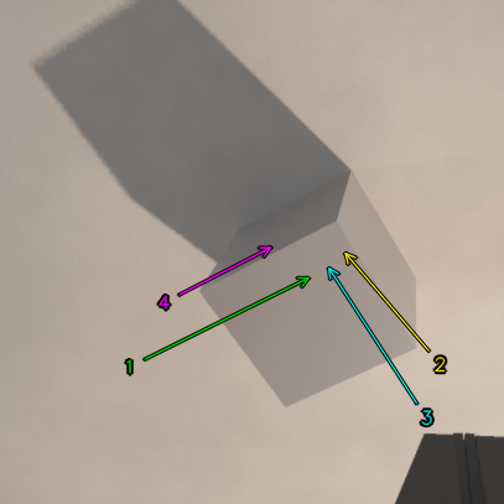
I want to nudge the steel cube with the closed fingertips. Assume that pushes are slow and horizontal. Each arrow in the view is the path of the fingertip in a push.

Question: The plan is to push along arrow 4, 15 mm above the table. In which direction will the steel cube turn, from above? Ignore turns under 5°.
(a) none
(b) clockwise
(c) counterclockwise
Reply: b
